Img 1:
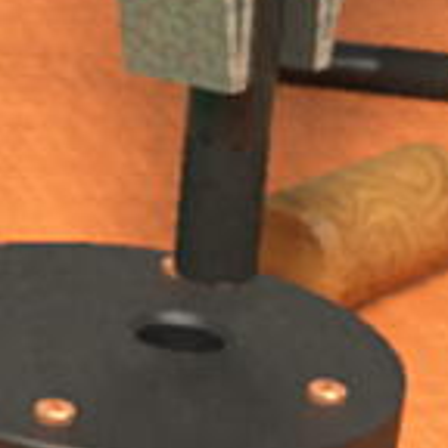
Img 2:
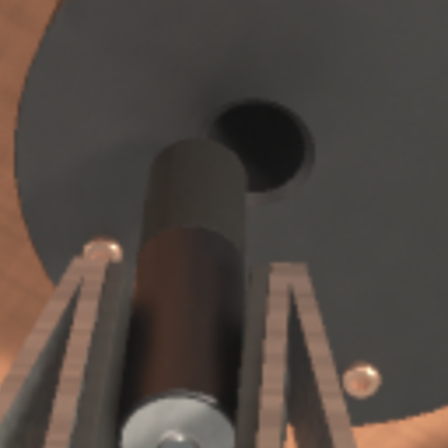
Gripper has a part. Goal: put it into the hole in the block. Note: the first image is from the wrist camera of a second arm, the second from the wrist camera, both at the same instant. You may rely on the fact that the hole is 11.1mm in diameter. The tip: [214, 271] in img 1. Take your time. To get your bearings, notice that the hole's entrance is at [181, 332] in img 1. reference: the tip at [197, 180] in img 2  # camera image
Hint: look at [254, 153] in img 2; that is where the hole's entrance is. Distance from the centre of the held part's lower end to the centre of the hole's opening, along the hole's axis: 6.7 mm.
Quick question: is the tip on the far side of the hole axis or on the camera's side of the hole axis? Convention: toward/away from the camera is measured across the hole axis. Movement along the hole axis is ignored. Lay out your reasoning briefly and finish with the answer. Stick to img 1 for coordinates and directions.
Img 1: tip at [214, 271], hole at [181, 332]
Img 2: tip at [197, 180], hole at [254, 153]
Let g be the gap along the axis, d the offset away from img 1's camera, and s the offset to the right in img 1
s ≈ 3.2 mm
In img 1 it looks 7.9 mm out along the axis: 0.93 g + 0.36 d = 7.9
In img 2 it looks -5.6 mm across the axis (right is positive): -0.77 d - 0.63 s = -5.6
Solving: g = 6.7 mm, d = 4.7 mm
Final answer: Far side

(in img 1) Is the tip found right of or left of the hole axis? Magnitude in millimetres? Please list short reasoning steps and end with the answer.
Tip at [214, 271], hole at [181, 332]
Gap along the axis ≈ 6.7 mm
Pushed straight in, it lands at [208, 321]
Its miss has a component of 26.4 px right
Scale that way ≈ 8.16 px/mm
Offset = 26.4 / 8.16 = 3.2 mm
Final answer: Right, 3.2 mm

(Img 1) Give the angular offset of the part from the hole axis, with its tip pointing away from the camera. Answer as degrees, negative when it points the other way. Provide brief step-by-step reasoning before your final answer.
If it were straight, the part would be seen about 70° from end-on
It's seen about 68° from end-on
Its rear end leans 70 - 68 = 2° towards the camera, so its tip points away from the camera
Final answer: 2

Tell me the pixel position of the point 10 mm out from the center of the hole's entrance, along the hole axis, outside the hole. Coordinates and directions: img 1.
[190, 255]

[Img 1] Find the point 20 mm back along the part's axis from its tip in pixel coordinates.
[228, 119]

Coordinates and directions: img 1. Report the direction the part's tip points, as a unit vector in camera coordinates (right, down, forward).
[-0.06, 0.95, 0.32]

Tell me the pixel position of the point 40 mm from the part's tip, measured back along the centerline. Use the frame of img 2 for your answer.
[181, 414]

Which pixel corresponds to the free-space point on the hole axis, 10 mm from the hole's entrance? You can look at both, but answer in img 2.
[248, 198]

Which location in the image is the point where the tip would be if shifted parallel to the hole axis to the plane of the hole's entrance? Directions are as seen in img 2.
[202, 150]
